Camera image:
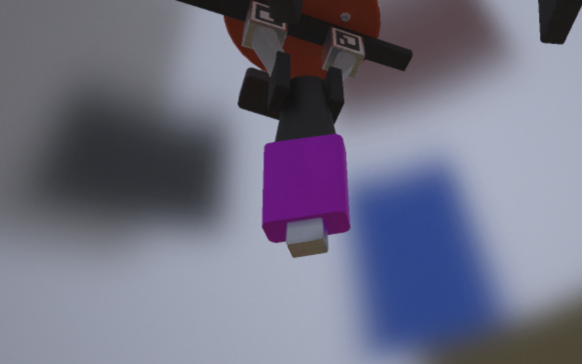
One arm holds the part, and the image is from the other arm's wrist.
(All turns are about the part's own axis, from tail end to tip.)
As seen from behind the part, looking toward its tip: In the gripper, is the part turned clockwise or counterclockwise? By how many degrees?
clockwise, 29 degrees
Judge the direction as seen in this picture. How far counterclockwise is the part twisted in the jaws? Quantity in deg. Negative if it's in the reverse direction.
29
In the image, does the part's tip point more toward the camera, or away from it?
toward
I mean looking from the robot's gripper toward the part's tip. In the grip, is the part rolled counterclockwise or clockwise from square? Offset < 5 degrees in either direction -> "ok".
clockwise
